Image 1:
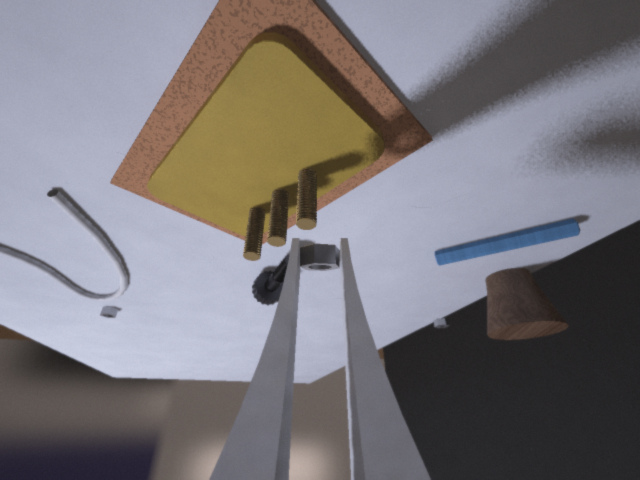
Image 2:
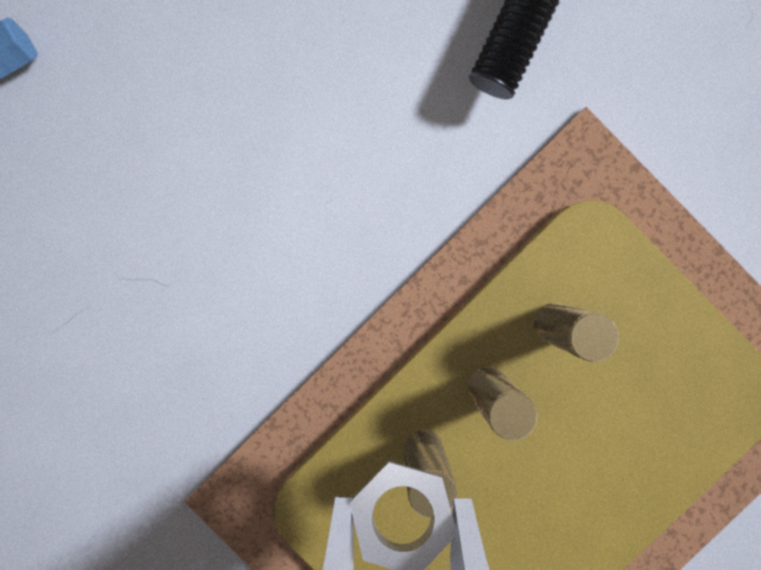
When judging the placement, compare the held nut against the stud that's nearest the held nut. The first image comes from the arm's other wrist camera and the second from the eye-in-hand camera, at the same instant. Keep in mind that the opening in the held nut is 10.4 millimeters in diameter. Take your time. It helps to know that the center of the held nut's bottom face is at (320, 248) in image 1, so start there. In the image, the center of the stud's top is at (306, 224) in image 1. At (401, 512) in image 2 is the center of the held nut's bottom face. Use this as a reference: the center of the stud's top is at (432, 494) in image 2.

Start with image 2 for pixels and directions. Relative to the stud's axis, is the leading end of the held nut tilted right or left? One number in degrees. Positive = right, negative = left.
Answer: -2.0
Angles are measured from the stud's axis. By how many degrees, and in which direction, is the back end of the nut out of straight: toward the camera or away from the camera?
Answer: 15.0°, toward the camera
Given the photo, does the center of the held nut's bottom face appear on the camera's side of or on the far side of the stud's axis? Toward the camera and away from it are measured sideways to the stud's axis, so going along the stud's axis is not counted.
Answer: camera's side
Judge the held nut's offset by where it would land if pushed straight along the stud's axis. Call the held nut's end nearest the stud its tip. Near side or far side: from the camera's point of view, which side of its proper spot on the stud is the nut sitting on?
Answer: Near side
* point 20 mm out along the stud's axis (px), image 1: (305, 263)
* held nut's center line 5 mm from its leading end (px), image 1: (320, 259)
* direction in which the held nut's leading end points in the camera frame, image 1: [0.00, -0.96, 0.28]
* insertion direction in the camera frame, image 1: [0.00, -0.85, 0.52]
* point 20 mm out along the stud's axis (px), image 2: (441, 538)
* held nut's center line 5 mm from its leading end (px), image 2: (402, 516)
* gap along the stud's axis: 12.1 mm
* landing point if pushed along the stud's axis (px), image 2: (400, 489)
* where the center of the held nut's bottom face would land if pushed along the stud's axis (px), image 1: (320, 226)
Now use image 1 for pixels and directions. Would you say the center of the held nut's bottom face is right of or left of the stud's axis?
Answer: right
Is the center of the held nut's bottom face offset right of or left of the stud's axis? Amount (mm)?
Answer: 6.4 mm right
